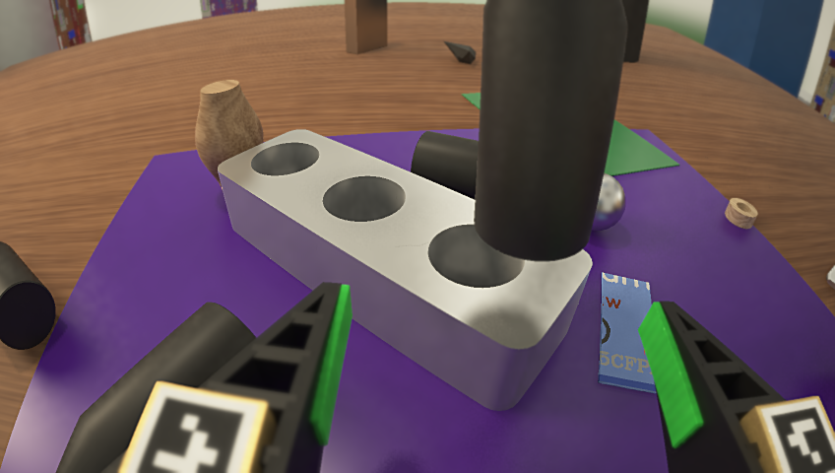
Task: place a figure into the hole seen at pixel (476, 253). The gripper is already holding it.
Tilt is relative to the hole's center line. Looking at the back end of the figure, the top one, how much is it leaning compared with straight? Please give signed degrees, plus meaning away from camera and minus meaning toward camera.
+2°
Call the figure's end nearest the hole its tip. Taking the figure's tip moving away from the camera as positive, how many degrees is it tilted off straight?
-2°
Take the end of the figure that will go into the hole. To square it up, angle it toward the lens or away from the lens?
Away from the lens
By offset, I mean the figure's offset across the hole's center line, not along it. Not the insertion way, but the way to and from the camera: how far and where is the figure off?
11.5 mm too close to the camera
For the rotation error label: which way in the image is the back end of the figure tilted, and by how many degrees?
Left, 3°
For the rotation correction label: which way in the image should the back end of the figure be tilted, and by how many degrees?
Right, 3°
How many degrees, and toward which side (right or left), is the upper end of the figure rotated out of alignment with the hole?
3° to the left
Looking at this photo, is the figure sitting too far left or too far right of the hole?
It's sitting too far right.
